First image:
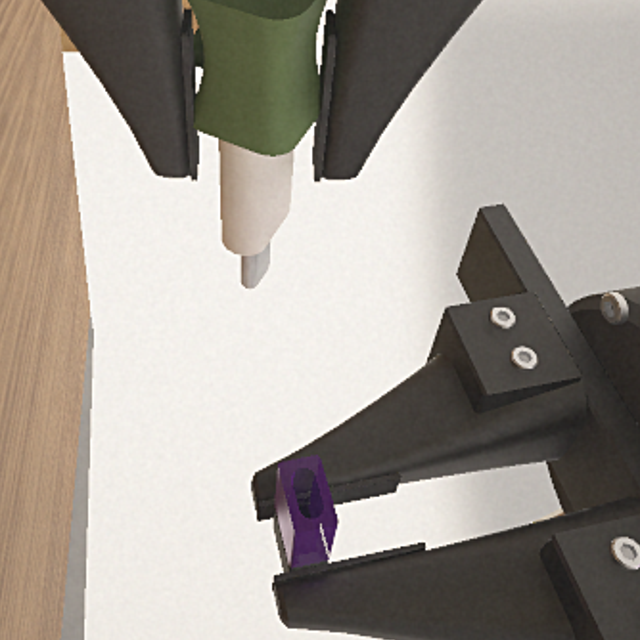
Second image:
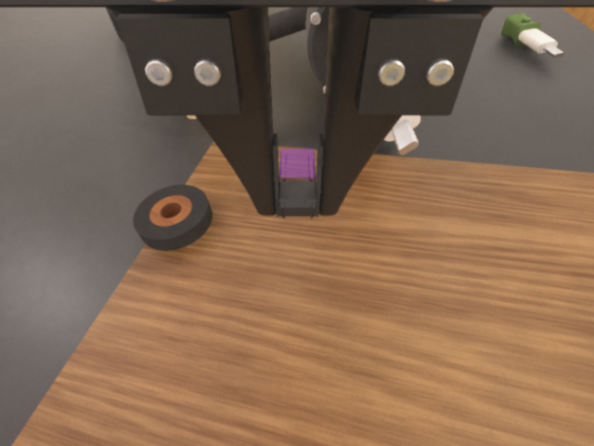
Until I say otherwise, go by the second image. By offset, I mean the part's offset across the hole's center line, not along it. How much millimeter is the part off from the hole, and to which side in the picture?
33.5 mm to the right
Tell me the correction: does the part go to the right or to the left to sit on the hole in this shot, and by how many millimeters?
To the left, 33.5 millimeters
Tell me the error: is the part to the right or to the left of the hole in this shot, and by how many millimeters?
To the right, 33.5 millimeters
